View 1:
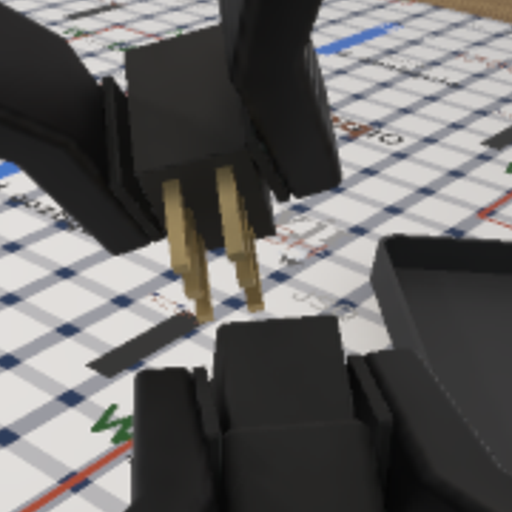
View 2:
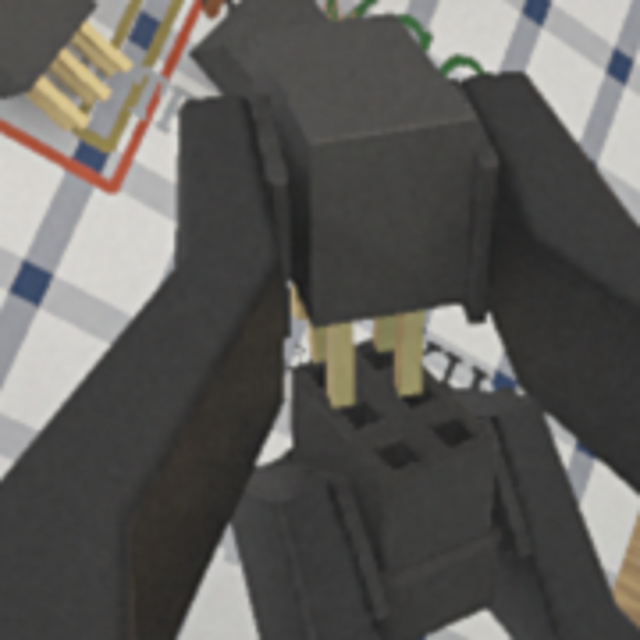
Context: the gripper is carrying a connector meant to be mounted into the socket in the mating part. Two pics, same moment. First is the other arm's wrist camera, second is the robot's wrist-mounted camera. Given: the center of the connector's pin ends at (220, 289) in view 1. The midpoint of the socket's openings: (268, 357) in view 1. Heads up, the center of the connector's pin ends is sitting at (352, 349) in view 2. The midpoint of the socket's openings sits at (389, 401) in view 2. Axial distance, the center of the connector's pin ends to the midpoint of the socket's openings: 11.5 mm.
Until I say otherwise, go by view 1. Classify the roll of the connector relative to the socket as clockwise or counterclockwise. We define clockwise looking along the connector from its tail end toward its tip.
clockwise

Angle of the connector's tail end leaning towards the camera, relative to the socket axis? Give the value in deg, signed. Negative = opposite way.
0.0

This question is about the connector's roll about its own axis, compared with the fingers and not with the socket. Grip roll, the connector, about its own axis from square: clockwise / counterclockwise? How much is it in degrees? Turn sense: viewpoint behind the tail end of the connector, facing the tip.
counterclockwise, 7.7°

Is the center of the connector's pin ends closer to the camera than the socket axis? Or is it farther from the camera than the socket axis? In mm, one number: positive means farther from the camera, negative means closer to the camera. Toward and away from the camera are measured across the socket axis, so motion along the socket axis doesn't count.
-1

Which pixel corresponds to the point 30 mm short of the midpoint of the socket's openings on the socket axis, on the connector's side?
(243, 185)

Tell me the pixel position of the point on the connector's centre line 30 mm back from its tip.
(199, 127)

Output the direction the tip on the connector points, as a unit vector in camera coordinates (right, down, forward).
[0.05, 0.91, -0.41]

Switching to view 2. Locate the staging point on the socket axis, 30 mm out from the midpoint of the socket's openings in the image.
(395, 208)

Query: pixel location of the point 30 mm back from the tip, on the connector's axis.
(355, 139)

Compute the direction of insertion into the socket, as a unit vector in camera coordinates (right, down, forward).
[0.10, 0.85, 0.52]

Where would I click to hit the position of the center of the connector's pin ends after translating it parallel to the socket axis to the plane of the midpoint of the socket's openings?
(352, 419)

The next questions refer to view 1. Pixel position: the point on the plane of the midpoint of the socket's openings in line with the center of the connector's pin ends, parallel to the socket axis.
(228, 358)
